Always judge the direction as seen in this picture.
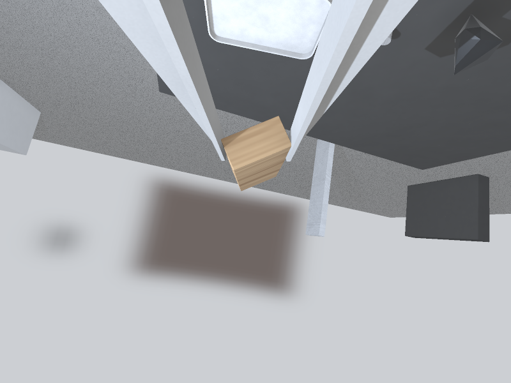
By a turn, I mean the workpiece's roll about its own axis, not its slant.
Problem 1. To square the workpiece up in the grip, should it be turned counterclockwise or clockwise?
clockwise
